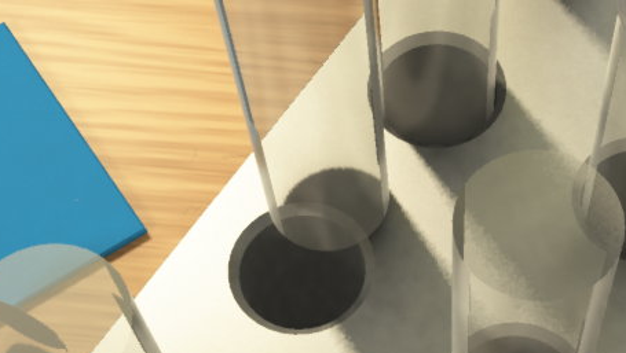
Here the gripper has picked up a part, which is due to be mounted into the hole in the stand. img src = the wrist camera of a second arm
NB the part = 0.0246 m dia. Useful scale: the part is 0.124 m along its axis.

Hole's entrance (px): x=301, y=267
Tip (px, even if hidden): x=328, y=199
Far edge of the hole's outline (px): x=290, y=212
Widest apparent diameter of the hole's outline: 128 px
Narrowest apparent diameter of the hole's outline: 113 px
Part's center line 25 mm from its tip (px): x=317, y=132
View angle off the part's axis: 30 degrees
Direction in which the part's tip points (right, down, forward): [0.03, 0.40, 0.92]
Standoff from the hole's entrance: 3 mm
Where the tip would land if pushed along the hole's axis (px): x=329, y=205
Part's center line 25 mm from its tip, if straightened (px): x=317, y=132

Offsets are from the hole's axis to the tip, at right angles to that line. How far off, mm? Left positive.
-8 mm

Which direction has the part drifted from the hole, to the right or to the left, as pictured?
It has drifted to the right.

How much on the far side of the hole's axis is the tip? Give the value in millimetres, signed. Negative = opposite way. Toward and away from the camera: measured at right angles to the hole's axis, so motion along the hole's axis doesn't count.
12

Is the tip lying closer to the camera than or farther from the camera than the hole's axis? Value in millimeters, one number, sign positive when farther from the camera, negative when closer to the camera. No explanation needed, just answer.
12
